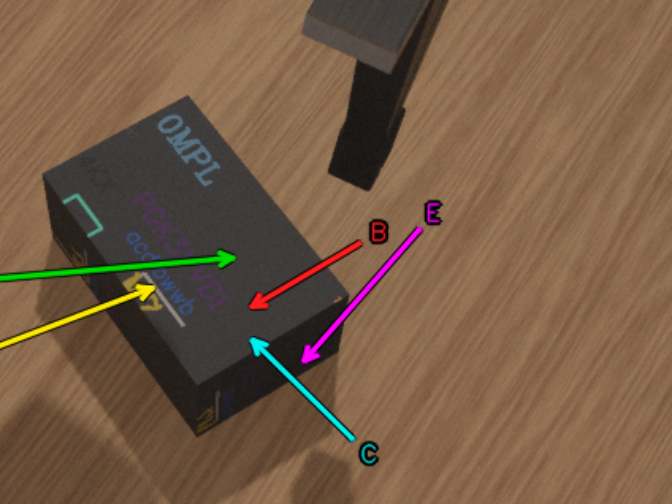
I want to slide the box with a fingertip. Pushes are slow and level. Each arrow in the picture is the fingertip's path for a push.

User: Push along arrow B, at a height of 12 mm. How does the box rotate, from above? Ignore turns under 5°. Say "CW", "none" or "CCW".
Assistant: CW
